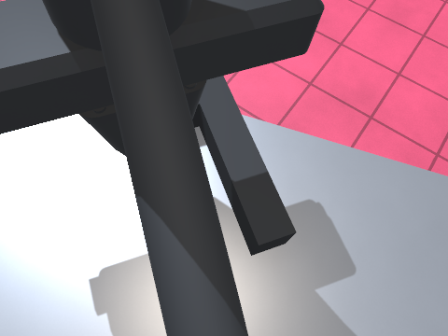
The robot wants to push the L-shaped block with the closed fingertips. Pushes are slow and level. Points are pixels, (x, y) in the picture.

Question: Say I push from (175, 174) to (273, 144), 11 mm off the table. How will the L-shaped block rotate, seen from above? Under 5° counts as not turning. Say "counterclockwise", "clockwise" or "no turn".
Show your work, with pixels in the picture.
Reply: In the picture, it goes mostly right.
The center of mass is at (212, 143).
The push's line passes below the center of mass.
Pushing right, below the center of mass, turns it counterclockwise.
Answer: counterclockwise
